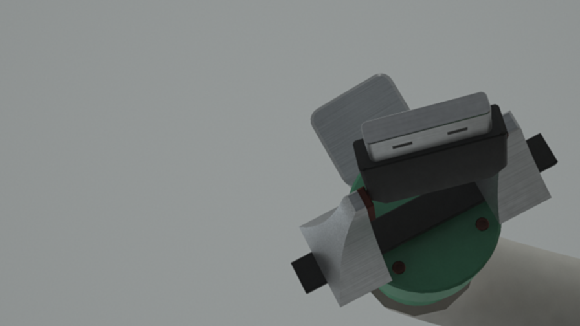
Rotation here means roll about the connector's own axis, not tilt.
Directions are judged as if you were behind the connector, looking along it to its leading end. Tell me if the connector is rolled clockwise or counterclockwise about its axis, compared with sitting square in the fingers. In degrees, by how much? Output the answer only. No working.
counterclockwise, 14.6°
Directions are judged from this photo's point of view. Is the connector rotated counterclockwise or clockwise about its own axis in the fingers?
clockwise
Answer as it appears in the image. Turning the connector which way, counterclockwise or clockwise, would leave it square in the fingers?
counterclockwise
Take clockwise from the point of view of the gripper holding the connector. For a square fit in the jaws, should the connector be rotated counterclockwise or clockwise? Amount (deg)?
clockwise, 14.6°
